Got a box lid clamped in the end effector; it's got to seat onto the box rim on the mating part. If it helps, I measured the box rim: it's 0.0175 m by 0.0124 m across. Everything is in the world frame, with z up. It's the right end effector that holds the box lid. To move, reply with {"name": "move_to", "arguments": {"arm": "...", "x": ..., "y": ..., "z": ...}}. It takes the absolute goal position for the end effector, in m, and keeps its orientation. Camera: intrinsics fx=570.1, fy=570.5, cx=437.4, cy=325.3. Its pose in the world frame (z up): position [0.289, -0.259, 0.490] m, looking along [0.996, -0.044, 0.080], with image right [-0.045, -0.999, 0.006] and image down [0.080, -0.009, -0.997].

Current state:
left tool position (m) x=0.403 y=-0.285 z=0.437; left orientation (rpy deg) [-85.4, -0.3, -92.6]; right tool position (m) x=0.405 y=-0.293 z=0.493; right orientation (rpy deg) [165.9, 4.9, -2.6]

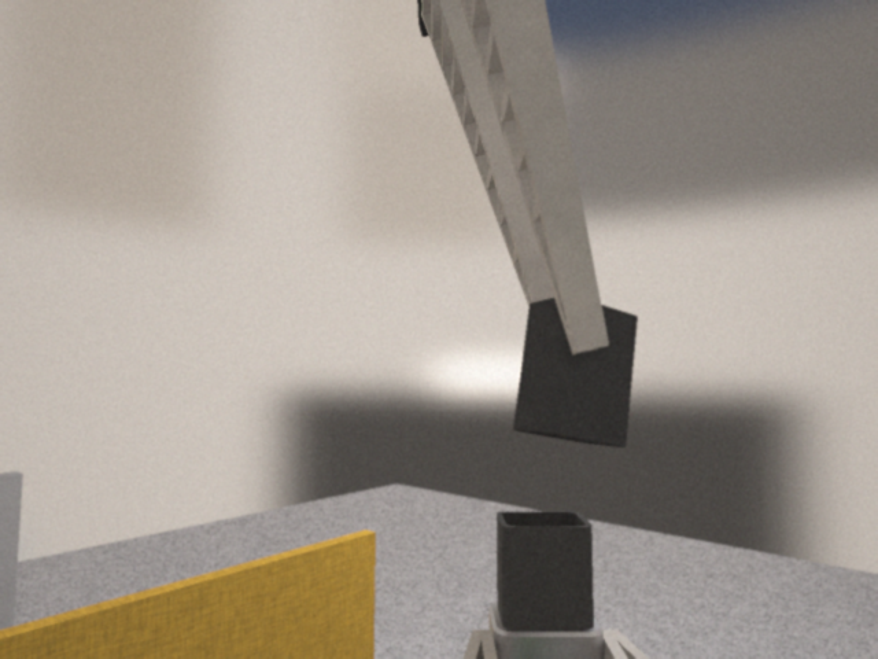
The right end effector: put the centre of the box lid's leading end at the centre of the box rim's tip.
{"name": "move_to", "arguments": {"arm": "right", "x": 0.406, "y": -0.288, "z": 0.477}}
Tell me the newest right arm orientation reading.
[165.9, 4.9, -2.6]
